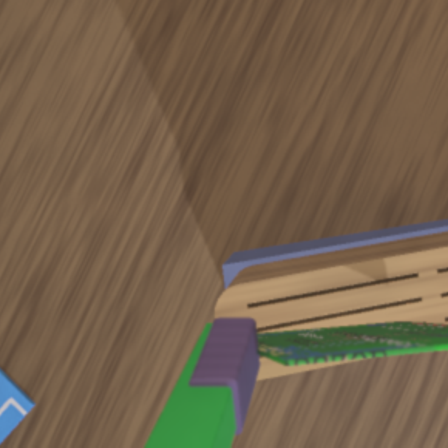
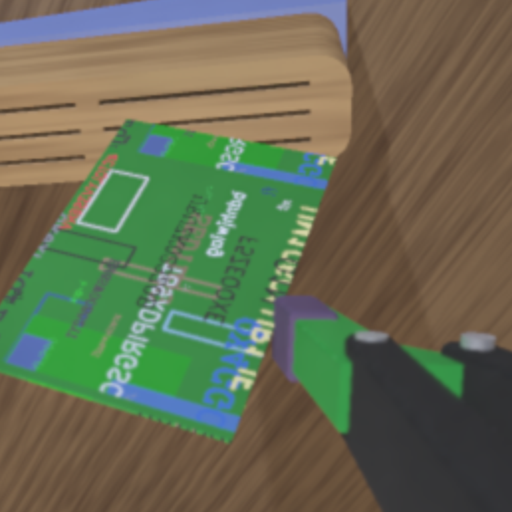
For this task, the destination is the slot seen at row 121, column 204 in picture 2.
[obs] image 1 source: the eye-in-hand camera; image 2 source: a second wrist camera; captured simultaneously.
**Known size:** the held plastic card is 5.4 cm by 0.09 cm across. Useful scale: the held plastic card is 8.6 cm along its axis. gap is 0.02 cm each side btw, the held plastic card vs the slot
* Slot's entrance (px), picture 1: [337, 315]
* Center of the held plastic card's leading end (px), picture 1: [317, 329]
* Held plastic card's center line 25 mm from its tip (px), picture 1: [340, 333]
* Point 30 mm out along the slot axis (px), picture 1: [339, 341]
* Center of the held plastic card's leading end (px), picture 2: [227, 138]
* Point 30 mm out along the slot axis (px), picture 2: [198, 172]
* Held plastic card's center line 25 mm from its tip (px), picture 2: [195, 199]
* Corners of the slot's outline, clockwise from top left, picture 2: [106, 127], [305, 110], [306, 114], [107, 131]
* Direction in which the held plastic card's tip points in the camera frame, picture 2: [0.39, -0.67, 0.62]
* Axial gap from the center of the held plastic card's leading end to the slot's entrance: 0.0123 m
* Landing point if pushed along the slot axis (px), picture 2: [228, 118]
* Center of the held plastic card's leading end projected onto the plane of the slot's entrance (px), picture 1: [317, 319]

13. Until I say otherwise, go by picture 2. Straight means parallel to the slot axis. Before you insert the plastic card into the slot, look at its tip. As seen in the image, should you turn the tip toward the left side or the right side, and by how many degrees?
The left side, 15 degrees

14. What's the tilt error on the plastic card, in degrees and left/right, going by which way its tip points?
15° right

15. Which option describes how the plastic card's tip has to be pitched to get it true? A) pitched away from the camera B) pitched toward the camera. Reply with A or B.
A

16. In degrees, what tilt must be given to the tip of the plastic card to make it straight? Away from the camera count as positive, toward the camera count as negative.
+12°

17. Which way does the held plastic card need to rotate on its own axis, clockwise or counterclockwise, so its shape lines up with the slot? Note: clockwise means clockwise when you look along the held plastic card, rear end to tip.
Counterclockwise

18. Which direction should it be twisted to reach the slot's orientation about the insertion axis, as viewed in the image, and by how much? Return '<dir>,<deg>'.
counterclockwise,8

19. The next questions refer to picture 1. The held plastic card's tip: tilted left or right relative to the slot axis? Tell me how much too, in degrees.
15° left

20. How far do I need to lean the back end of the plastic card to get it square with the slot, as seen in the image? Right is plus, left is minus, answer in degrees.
-15°

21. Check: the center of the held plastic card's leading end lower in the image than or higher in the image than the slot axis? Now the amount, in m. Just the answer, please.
0.0012 m lower

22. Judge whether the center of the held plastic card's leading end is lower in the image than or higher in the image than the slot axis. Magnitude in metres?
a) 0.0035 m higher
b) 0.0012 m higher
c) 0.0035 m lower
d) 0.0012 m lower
d

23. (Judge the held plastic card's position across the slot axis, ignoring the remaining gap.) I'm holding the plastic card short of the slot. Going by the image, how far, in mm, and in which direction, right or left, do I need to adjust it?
6.3 mm, right

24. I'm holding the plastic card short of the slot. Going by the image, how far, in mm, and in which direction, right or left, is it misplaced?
6.3 mm, left
